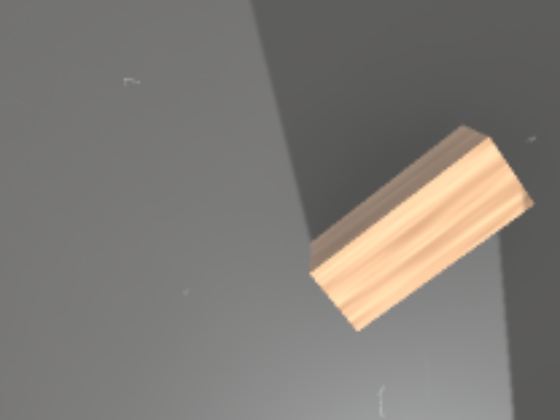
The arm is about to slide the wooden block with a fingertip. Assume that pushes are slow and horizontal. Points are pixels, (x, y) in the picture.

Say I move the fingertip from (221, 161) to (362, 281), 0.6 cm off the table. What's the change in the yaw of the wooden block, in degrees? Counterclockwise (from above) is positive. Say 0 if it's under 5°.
55
